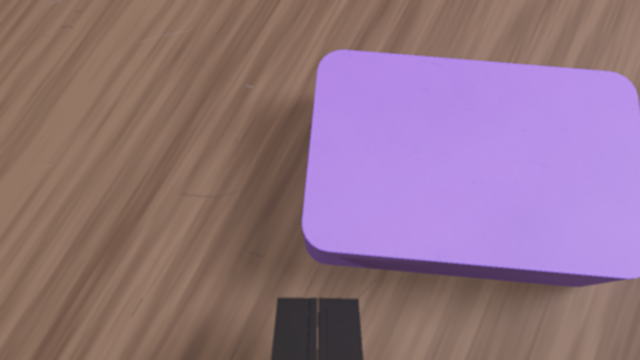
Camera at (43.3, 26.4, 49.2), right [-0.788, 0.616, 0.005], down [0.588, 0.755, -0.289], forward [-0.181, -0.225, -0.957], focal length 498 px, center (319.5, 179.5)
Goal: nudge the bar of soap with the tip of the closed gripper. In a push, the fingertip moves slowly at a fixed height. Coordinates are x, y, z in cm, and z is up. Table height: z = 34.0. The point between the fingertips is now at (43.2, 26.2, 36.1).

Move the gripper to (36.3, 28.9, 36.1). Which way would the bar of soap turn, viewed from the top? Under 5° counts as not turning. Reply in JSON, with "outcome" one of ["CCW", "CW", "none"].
{"outcome": "CCW"}
